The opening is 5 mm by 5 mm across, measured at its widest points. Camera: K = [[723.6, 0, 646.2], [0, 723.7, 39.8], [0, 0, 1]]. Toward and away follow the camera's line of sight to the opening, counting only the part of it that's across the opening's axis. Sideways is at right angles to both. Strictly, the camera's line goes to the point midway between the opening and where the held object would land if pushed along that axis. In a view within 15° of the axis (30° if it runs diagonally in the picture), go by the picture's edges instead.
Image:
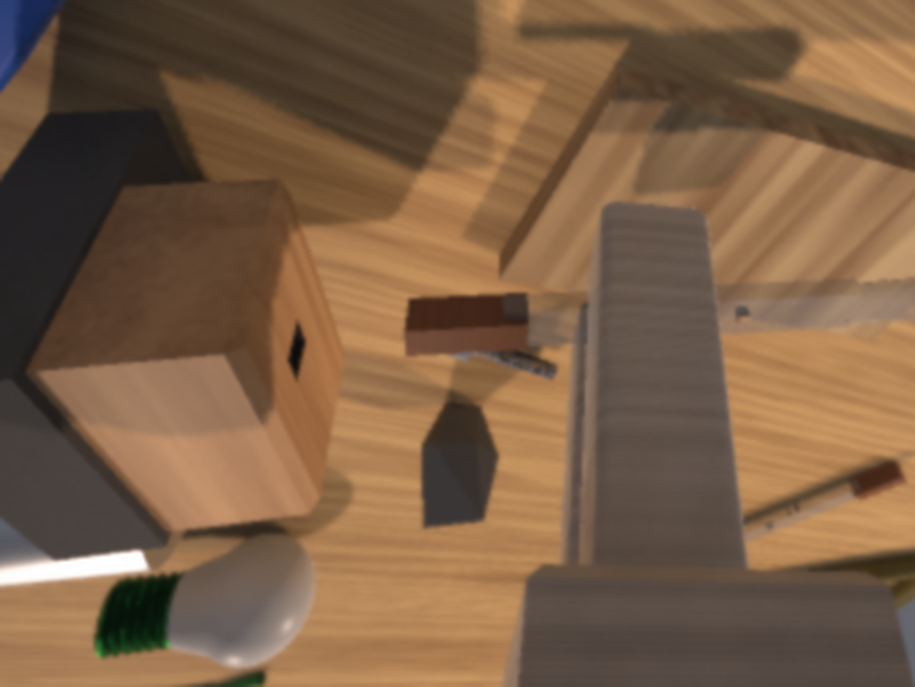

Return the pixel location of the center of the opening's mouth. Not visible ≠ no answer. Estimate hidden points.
(297, 350)
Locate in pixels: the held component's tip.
(407, 327)
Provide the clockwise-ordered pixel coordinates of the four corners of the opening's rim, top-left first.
(297, 318), (306, 341), (296, 382), (287, 360)
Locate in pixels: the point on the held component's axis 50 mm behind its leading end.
(802, 305)
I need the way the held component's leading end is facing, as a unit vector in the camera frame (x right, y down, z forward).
[-0.98, -0.02, -0.20]
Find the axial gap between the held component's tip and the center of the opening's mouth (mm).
12.1 mm
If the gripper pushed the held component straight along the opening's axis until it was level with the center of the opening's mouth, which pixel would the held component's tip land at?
(298, 336)
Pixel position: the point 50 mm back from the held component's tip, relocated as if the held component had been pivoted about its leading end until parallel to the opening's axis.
(807, 291)
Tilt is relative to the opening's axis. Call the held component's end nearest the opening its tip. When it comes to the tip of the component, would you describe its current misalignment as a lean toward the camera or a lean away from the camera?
Toward
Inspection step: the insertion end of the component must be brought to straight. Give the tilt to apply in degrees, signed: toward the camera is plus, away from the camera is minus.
-3°
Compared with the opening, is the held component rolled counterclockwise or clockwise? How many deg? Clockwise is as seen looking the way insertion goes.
Can't tell exactly from this view: somewhere between 17° clockwise and 13° counterclockwise. I'd look again from closer, or from another side.
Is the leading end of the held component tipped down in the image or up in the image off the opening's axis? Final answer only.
Up
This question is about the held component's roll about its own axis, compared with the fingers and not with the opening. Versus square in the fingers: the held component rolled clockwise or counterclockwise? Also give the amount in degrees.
Hard to tell from this view: probably between 18° clockwise and 12° counterclockwise. A closer look or another angle would help.
